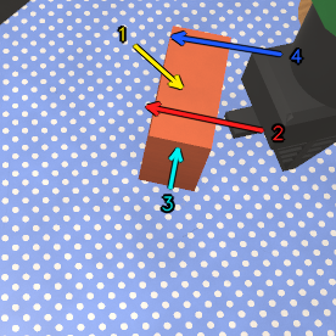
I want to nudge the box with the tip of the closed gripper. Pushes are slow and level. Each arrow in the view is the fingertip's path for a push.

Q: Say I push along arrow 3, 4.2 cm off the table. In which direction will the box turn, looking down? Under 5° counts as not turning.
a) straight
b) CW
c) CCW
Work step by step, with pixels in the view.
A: The push goes from (170, 187) to (177, 149).
In the view, it goes mostly up.
The center of mass is at (183, 109). Projected to the push's height, it's at (186, 100).
The push's line passes through the center of mass.
Pushing up, through the center of mass, slides it with almost no turn.
Answer: a
